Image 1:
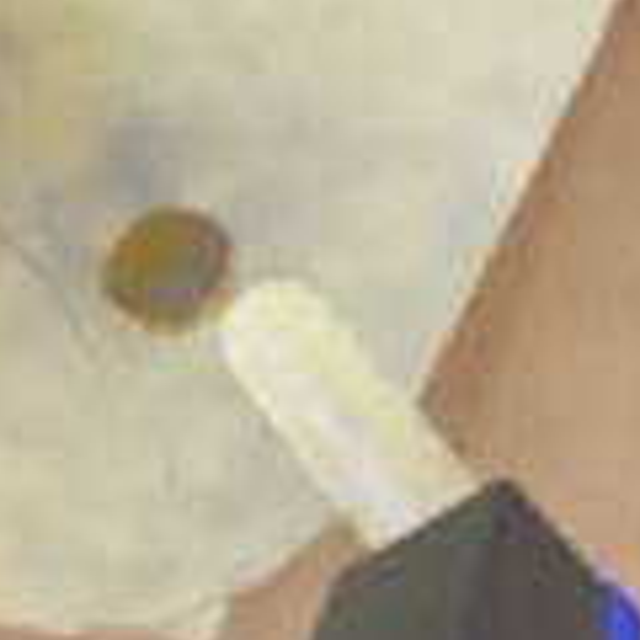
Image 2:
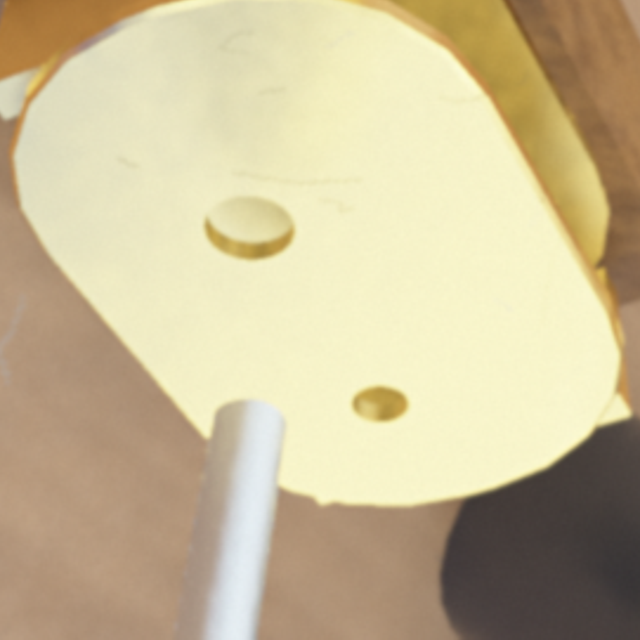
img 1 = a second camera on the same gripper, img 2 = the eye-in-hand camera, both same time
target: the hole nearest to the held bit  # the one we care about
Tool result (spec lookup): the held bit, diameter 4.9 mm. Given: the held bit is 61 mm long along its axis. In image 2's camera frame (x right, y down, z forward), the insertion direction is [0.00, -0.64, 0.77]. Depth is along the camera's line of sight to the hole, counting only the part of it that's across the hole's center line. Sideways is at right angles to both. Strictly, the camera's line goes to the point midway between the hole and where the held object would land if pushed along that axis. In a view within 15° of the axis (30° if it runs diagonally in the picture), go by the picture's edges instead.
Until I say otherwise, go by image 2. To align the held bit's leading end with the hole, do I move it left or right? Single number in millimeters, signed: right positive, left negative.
-1.3

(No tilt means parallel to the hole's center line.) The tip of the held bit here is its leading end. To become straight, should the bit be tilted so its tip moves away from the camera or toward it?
It should be tilted so its tip moves away from the camera.

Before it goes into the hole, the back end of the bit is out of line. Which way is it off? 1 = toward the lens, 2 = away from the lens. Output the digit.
2

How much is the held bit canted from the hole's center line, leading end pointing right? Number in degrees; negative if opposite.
3

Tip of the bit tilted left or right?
Right

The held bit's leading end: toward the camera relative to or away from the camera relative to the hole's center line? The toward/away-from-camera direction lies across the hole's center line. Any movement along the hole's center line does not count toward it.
away

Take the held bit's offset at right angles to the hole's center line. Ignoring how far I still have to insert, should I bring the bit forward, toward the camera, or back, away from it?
I should bring it forward.
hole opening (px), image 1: (171, 272)
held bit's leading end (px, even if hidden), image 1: (272, 329)
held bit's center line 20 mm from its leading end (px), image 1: (422, 512)
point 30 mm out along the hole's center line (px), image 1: (321, 523)
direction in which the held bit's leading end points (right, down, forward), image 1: [-0.43, -0.28, 0.86]
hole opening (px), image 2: (249, 228)
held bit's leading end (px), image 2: (250, 415)
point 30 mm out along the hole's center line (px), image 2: (212, 598)
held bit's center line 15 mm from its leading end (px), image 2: (217, 622)
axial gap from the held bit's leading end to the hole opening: 14.5 mm
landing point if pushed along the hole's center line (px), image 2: (265, 255)
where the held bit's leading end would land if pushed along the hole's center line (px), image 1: (203, 220)
